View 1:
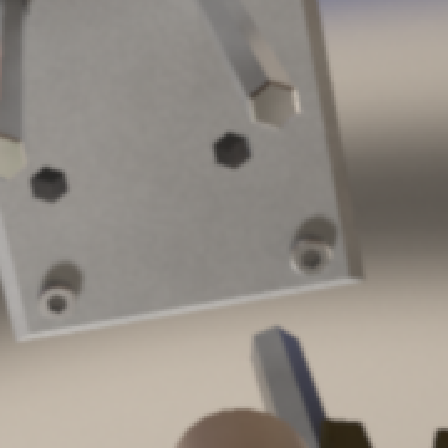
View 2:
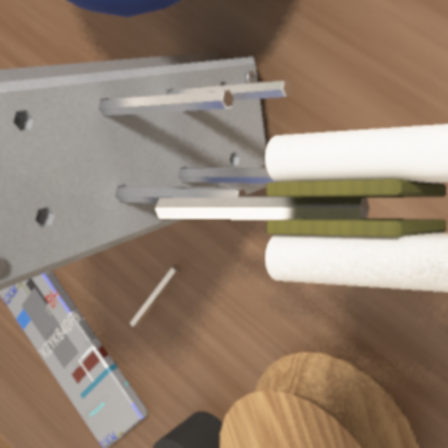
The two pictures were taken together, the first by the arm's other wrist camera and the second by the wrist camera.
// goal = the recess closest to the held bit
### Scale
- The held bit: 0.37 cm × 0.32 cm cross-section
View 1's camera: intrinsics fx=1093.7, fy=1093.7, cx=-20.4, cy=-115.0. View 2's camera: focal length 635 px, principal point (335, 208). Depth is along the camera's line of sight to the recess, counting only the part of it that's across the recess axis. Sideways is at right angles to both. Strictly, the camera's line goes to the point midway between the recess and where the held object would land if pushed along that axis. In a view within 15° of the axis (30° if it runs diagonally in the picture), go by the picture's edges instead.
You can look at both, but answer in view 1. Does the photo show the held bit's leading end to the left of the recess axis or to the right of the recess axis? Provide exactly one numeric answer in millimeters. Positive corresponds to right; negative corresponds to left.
-2.7
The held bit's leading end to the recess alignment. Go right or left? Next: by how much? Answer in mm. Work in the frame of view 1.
2.7 mm right
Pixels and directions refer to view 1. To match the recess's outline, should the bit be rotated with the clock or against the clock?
against
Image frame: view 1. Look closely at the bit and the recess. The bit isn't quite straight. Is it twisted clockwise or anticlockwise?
clockwise
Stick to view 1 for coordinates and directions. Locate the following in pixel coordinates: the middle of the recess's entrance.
(232, 150)
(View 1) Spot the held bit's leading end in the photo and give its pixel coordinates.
(273, 346)
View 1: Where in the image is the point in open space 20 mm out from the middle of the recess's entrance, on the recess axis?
(277, 257)
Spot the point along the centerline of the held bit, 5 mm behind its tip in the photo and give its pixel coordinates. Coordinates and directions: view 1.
(288, 390)
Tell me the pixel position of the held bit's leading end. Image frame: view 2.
(162, 208)
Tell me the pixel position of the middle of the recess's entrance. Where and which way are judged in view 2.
(44, 217)
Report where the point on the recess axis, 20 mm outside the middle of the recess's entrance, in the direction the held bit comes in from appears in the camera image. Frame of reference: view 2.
(115, 222)
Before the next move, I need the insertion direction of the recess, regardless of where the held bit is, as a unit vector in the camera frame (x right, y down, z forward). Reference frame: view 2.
[-0.86, -0.03, 0.51]
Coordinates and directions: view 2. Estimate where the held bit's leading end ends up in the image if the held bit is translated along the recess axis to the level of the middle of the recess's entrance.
(43, 202)
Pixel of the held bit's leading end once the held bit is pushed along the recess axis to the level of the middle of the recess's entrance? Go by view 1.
(203, 152)
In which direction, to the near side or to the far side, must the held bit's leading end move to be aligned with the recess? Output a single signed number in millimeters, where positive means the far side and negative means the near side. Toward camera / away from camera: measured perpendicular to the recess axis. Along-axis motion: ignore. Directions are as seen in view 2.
0.5
